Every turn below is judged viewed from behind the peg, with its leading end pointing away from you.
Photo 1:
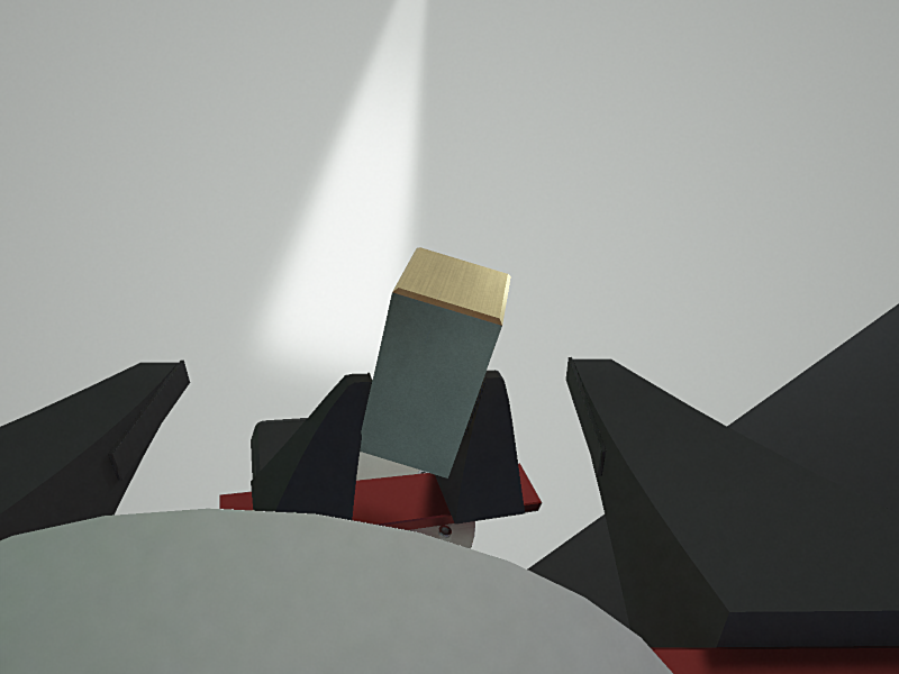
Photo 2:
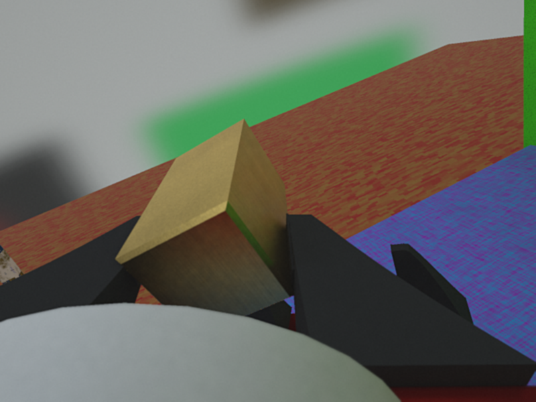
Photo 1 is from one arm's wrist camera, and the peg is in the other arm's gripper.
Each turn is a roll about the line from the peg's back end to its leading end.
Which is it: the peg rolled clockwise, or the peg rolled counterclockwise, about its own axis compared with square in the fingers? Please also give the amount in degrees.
30 degrees counterclockwise
